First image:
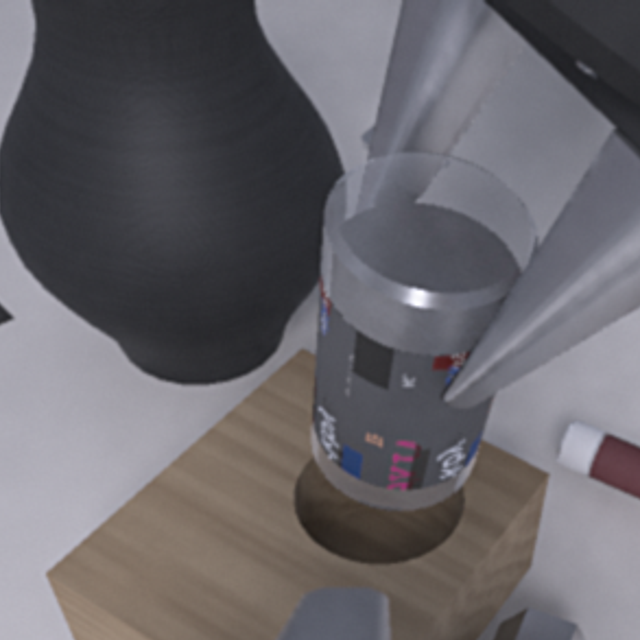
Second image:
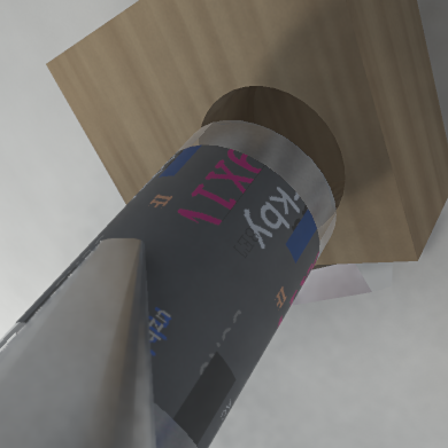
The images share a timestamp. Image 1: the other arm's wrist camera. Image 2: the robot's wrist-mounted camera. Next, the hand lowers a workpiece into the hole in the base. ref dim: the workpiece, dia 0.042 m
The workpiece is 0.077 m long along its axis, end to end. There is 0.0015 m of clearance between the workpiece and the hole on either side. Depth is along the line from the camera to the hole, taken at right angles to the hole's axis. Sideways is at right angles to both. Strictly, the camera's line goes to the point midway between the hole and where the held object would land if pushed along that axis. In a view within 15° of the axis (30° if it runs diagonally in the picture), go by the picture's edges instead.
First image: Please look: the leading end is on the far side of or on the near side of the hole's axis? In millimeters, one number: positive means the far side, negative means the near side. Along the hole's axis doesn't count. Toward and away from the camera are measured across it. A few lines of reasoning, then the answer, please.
The first image: leading end at (394, 444), hole at (380, 495)
The second image: leading end at (258, 191), hole at (265, 168)
Let g be the gap along the axis, d the offset away from the first image's camera, and s the offset to the right in the first image
s ≈ 3.4 mm
In the first image it looks 13.2 mm out along the axis: 0.64 g + 0.77 d - 0.01 s = 13.2
In the second image it looks 5.2 mm out along the axis: 0.64 g - 0.77 d - 0.11 s = 5.2
Solving: g = 14.7 mm, d = 5.0 mm
Answer: 5.0
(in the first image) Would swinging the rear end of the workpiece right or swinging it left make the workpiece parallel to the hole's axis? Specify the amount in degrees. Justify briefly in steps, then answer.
Leading end at (394, 444)
50 mm back along its center line: (418, 312)
If it were straight, that would be at (397, 288)
The difference has a component of 20.9 px right
At about 4.65 px/mm, that's 20.9 / 4.65 = 4.5 mm
Its rear end leans asin(4.5 / 50) = 5° that way, so its leading end points left
Answer: left, 5 degrees
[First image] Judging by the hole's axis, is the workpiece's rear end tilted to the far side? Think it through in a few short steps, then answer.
Leading end at (394, 444)
50 mm back along its center line: (418, 312)
If it were straight, that would be at (397, 288)
The difference has a component of 20.5 px to the near side
At about 3.02 px/mm, that's 20.5 / 3.02 = 6.8 mm
Its rear end leans asin(6.8 / 50) = 8° that way, so its leading end points to the far side
Answer: no
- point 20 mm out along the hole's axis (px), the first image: (380, 444)
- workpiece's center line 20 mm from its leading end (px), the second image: (217, 245)
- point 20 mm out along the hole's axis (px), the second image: (228, 204)
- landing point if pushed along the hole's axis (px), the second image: (284, 164)
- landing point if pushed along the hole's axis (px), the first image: (393, 481)
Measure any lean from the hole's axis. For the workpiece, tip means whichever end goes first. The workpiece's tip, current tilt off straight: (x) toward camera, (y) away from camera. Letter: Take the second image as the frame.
x
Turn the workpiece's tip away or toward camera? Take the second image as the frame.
away
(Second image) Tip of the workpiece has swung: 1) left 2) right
1
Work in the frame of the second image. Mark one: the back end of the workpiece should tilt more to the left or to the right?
left
